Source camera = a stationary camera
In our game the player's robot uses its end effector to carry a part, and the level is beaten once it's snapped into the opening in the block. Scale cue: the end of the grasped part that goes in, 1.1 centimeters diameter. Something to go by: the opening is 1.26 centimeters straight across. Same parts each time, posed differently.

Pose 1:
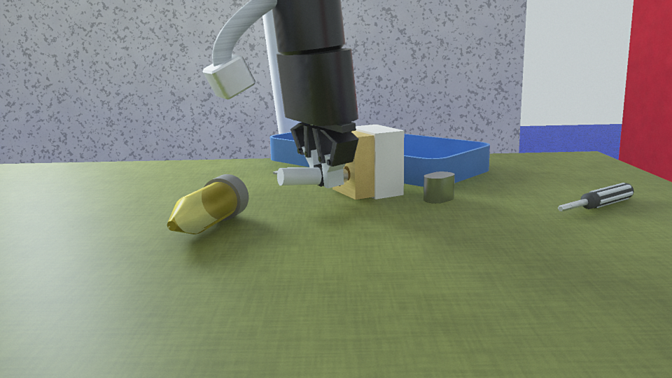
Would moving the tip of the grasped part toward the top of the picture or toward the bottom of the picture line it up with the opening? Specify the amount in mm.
Up, 1.8 mm
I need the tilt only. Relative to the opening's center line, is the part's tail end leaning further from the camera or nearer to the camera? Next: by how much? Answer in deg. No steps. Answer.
Nearer, 1°
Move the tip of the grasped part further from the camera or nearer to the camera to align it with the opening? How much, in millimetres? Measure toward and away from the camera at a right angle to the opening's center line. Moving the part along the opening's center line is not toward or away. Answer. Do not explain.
Further, 3.1 mm

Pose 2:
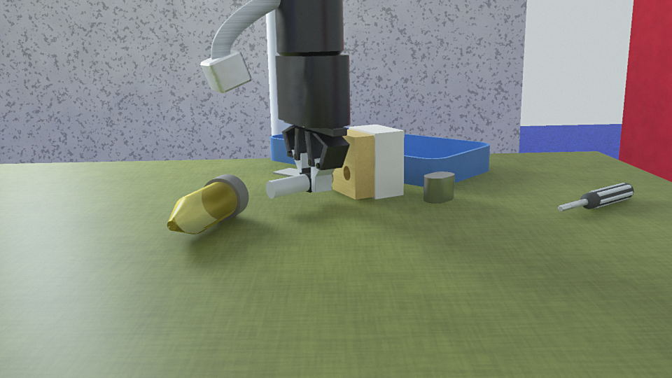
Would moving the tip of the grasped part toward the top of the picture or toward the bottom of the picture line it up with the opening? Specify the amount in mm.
Up, 1.5 mm
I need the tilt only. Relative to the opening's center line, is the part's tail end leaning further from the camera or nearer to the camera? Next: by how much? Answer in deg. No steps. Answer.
Nearer, 9°
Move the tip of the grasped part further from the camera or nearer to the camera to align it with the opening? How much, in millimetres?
Nearer, 4.4 mm

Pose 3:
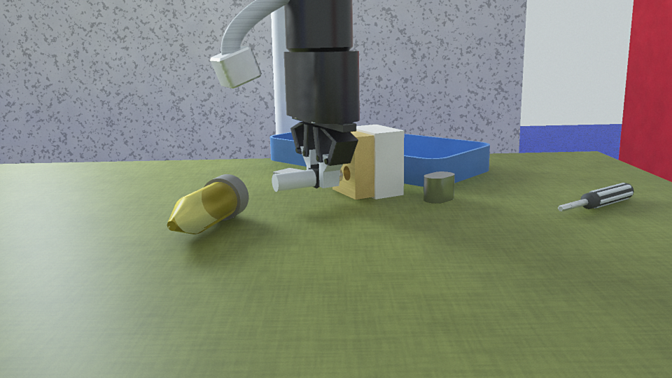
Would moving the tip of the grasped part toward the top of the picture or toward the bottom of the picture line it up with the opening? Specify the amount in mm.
Up, 0.2 mm
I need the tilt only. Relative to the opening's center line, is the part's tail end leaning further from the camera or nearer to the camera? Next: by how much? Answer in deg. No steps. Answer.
0°
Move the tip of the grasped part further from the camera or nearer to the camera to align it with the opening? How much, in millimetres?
Further, 0.5 mm

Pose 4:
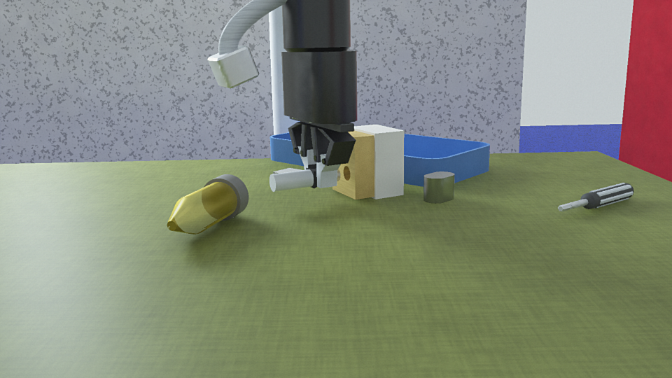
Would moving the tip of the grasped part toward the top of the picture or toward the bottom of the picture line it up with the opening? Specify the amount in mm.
0.0 mm
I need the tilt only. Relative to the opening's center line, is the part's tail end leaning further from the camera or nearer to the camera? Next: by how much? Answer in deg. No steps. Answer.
0°
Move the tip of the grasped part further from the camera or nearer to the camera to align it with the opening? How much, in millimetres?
0.0 mm

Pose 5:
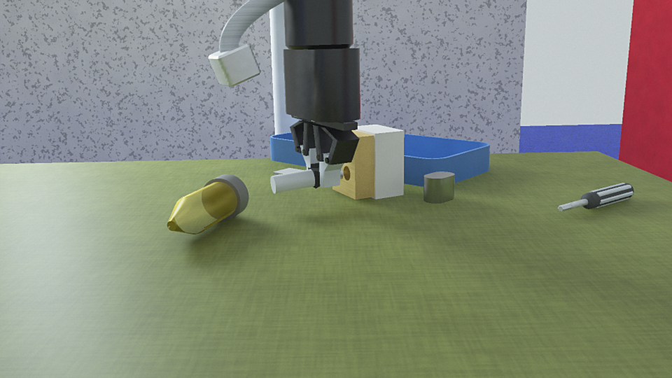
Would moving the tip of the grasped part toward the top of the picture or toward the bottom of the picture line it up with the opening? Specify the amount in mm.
Down, 1.0 mm
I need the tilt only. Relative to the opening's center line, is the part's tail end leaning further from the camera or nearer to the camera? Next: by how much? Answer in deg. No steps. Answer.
Further, 5°
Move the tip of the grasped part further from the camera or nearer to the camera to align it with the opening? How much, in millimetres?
Further, 8.4 mm

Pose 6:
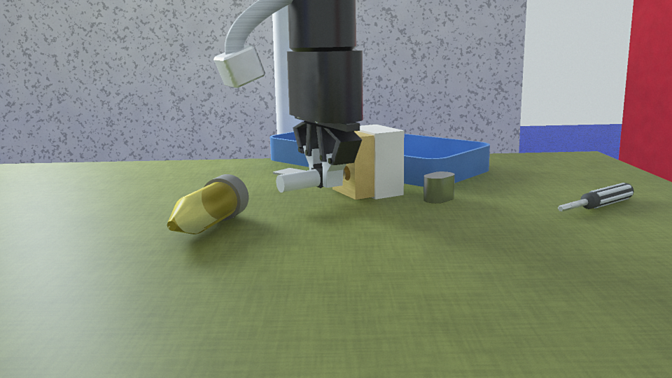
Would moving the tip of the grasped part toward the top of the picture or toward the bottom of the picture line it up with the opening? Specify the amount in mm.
Down, 0.3 mm
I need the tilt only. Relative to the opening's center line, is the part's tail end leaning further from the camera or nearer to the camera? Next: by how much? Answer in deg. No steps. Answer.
Nearer, 5°
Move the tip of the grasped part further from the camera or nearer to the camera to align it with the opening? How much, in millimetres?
Nearer, 0.1 mm

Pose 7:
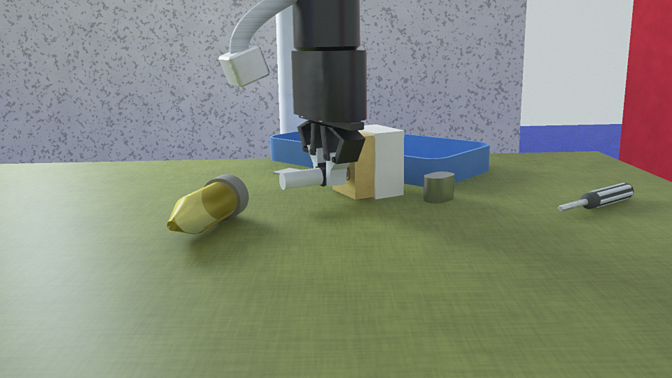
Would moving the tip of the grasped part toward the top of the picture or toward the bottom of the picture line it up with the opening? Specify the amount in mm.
Down, 0.4 mm
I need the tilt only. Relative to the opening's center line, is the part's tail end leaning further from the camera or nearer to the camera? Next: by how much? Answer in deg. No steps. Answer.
0°
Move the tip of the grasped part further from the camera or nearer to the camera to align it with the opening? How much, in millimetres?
Further, 0.3 mm

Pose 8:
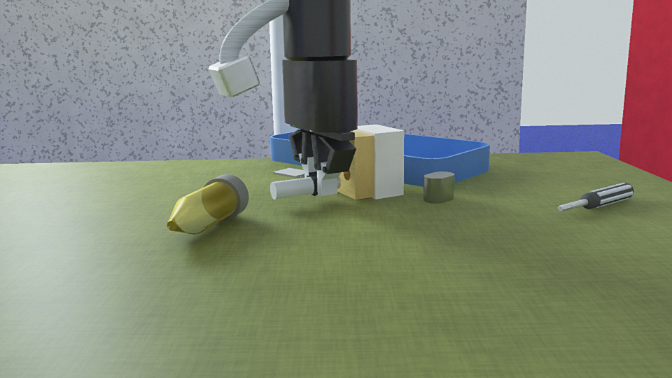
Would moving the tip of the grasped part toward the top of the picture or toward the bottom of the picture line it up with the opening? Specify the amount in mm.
Up, 6.2 mm
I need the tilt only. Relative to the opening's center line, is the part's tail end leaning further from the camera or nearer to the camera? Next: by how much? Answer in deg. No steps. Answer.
0°
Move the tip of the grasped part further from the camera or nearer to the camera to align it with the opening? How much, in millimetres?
Nearer, 1.8 mm
